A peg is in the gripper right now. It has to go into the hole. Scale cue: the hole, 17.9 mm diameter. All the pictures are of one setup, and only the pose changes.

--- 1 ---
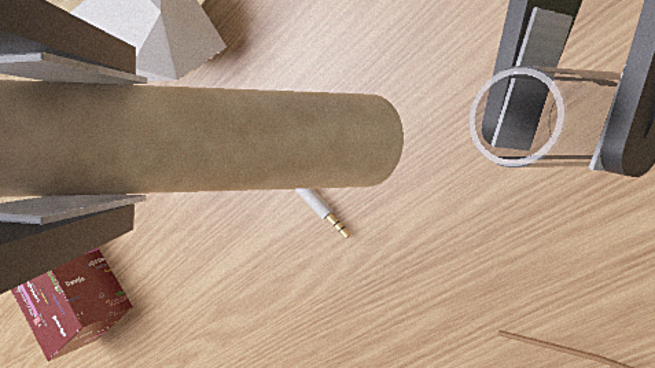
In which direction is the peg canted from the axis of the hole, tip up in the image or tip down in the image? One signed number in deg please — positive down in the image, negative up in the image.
0

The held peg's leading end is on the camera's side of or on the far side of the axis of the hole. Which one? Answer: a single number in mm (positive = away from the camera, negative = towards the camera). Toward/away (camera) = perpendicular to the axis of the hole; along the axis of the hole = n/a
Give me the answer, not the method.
-2.1

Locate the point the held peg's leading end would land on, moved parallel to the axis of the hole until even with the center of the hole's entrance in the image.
[520, 141]

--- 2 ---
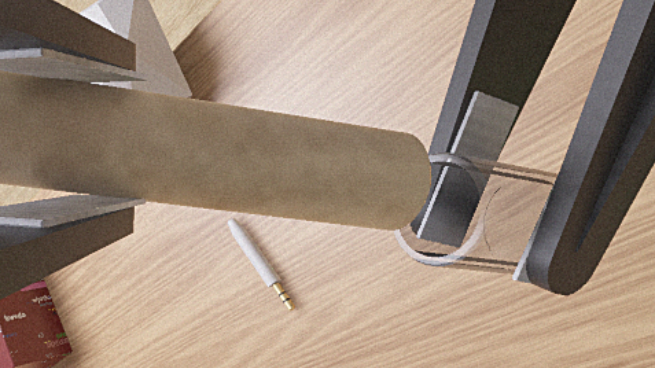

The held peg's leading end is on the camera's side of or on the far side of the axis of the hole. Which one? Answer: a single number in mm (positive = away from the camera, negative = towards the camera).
-2.9

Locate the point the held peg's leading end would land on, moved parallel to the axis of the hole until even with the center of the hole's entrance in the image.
[453, 190]

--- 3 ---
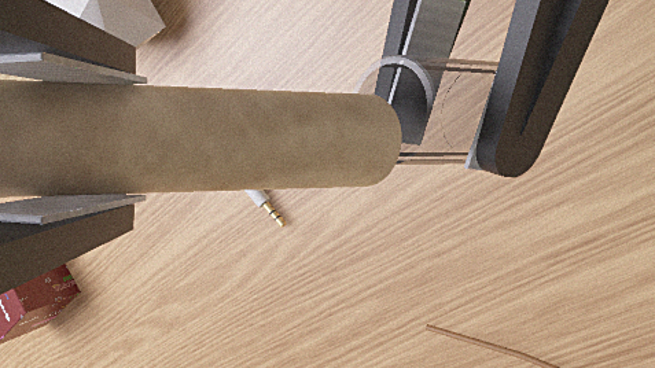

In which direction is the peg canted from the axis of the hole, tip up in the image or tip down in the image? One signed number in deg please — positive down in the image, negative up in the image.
0

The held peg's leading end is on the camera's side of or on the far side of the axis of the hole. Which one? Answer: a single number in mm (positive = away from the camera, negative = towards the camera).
-3.2

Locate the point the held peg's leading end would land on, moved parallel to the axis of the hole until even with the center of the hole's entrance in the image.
[399, 140]

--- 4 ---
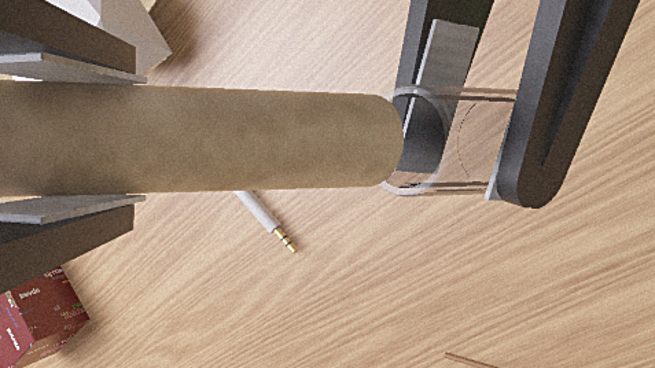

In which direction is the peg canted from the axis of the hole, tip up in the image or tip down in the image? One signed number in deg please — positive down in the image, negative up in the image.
0

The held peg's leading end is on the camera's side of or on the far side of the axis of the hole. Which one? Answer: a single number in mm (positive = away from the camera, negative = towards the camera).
0.0

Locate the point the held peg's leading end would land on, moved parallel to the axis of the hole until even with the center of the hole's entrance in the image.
[403, 141]

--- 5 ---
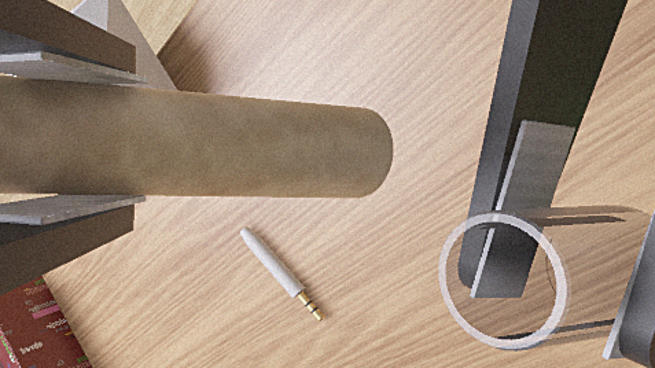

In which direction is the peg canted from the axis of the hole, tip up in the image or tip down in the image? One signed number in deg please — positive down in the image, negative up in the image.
2

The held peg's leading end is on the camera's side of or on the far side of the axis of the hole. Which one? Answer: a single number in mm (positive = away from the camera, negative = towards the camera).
24.8

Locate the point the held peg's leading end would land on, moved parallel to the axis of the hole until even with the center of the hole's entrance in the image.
[364, 153]

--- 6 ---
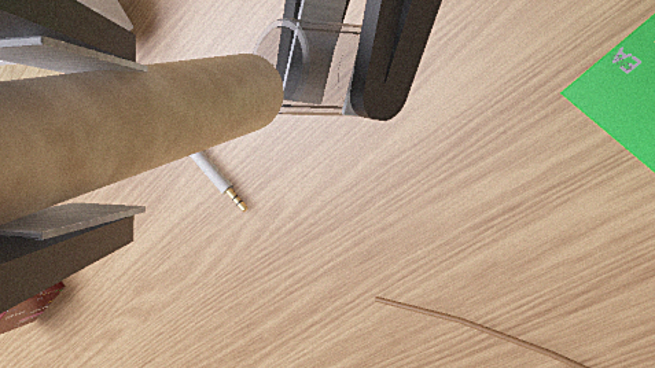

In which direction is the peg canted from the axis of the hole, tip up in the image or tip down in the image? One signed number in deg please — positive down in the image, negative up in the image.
-5

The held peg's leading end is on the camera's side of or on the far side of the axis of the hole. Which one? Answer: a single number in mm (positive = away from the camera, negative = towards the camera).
-1.6

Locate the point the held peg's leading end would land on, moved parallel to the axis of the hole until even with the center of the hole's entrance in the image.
[278, 94]

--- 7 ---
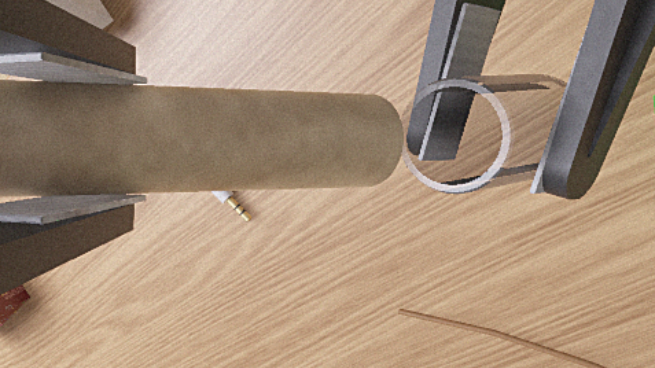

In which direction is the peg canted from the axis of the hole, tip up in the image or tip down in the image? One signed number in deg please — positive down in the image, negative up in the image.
5

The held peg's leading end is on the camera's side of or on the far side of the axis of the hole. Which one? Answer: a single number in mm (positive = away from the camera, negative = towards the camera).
8.7

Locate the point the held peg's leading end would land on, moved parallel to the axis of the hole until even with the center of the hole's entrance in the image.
[405, 136]

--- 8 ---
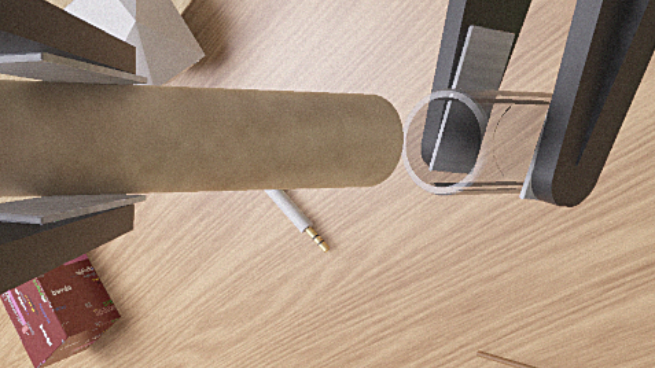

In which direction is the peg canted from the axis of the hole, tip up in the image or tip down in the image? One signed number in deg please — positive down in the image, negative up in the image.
0

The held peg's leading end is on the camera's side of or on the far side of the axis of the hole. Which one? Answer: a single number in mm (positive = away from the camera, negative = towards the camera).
-2.5

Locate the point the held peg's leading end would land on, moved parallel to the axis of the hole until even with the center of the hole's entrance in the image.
[451, 141]
